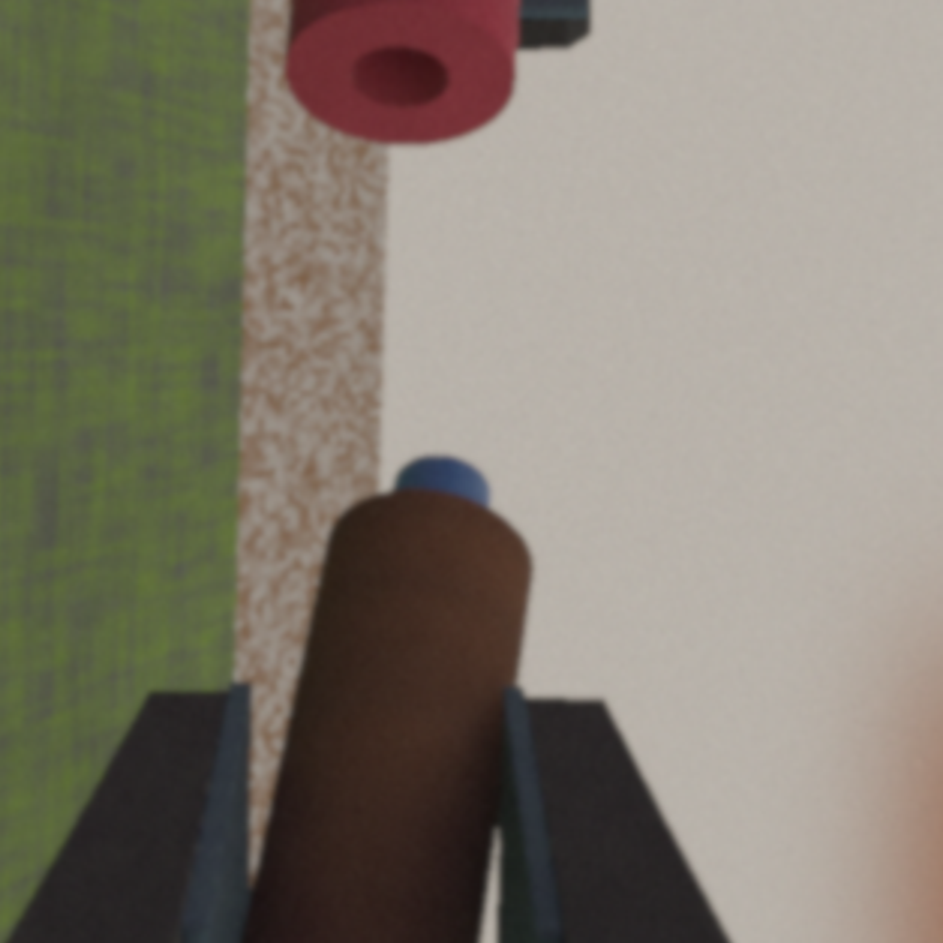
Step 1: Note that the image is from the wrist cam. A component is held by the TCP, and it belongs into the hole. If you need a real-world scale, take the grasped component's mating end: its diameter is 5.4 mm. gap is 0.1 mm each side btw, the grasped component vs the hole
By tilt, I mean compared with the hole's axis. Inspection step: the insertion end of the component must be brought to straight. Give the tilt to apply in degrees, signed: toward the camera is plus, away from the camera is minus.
14°
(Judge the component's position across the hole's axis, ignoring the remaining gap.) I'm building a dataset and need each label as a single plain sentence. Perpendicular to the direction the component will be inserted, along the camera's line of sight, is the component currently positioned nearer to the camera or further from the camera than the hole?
It is positioned further from the camera.
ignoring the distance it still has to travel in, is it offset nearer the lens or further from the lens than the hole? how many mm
further from the lens, 5.4 mm
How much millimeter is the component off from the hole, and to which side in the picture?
3.7 mm to the right
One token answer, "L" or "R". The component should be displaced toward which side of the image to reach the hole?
L
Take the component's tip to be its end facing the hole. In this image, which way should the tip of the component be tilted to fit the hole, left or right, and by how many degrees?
Left, 6 degrees
